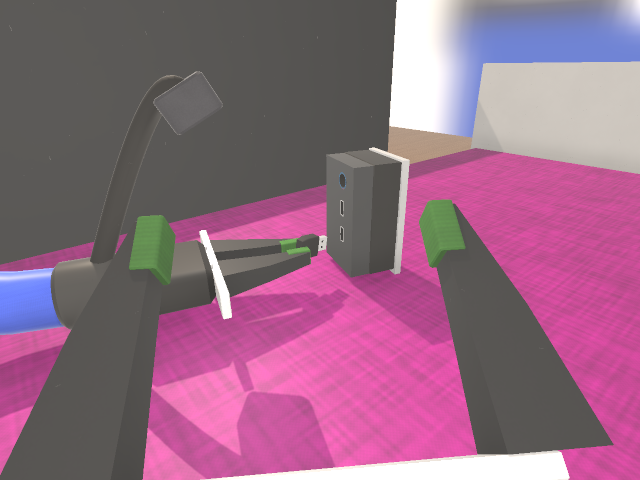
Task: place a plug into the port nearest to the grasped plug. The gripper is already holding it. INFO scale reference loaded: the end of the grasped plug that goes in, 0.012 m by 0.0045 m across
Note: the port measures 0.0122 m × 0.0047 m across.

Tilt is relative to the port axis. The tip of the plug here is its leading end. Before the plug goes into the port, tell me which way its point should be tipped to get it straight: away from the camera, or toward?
Toward
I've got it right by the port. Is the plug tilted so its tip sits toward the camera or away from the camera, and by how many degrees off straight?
Tip away from the camera, 23.1°
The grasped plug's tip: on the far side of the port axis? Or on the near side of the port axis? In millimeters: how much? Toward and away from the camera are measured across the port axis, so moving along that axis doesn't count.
Hard to tell from this view: probably between 4.0 mm to the near side and 6.0 mm to the far side. A closer look or another angle would help.
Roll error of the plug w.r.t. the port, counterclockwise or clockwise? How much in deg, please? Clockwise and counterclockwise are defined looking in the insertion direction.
Hard to tell from this view: somewhere between 24.0° clockwise and 10.0° counterclockwise. I'd look again from closer, or from another side.
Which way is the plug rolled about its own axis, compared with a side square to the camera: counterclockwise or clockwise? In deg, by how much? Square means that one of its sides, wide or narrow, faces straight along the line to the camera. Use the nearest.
Hard to tell from this view: somewhere between 56.0° clockwise and 21.0° clockwise. A closer look or another angle would help.
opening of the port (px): (341, 234)
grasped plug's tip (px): (324, 242)
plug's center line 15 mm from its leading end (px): (312, 245)
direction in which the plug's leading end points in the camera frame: [0.71, -0.16, 0.68]
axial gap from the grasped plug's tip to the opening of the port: 16.5 mm
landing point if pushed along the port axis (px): (341, 239)
